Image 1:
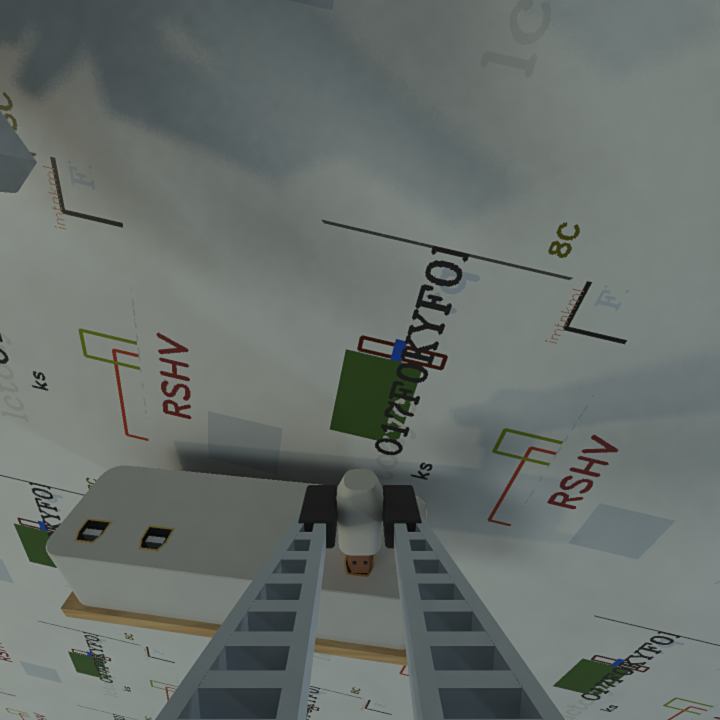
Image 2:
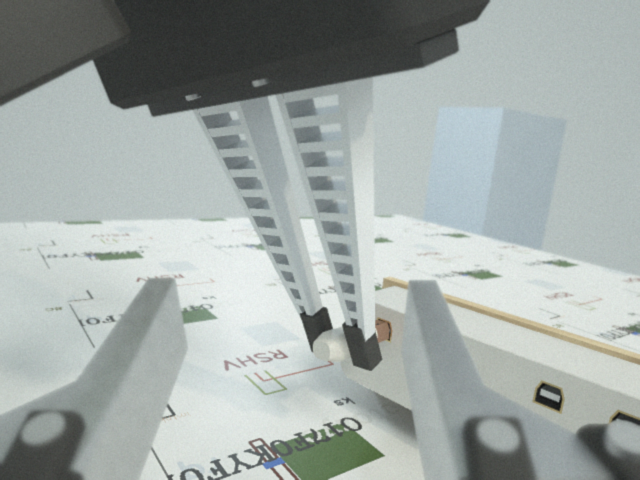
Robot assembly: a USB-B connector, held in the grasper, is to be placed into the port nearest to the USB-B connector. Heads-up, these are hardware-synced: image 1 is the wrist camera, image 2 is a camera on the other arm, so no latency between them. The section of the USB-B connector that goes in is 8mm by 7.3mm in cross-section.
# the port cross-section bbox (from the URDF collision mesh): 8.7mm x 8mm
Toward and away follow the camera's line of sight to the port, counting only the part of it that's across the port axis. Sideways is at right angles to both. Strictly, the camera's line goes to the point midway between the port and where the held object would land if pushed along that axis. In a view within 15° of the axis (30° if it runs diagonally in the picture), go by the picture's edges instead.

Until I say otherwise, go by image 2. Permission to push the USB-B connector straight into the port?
Not yet. Twist the USB-B connector 8° clockwise, as seen from its tail end. Then slide it straight in.
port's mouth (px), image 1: [359, 562]
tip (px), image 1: [360, 562]
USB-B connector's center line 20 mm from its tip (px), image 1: [360, 524]
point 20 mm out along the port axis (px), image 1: [358, 523]
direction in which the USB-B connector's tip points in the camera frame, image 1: [0.00, 0.84, 0.55]
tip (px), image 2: [382, 328]
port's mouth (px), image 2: [382, 329]
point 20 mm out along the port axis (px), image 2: [355, 339]
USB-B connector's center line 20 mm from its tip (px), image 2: [353, 338]
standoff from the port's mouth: 0.2 mm
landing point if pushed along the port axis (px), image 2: [382, 328]
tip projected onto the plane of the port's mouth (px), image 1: [360, 562]
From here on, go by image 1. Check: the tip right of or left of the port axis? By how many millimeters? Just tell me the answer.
0.3 mm right
